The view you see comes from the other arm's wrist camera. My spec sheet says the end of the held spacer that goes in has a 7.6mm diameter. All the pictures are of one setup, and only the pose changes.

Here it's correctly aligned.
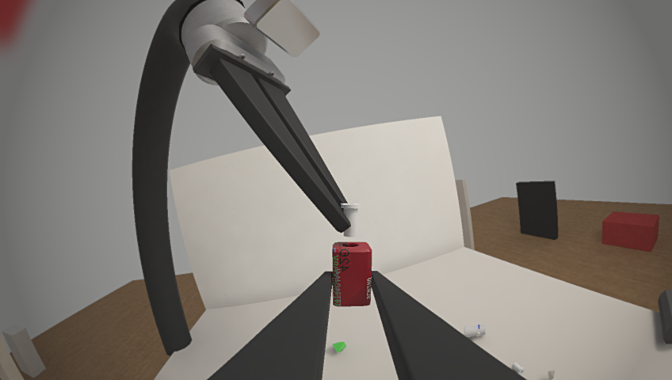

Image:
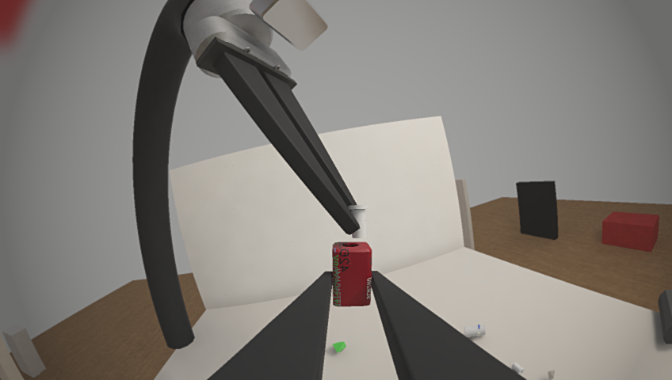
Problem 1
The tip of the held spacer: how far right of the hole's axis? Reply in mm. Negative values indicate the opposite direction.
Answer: 5
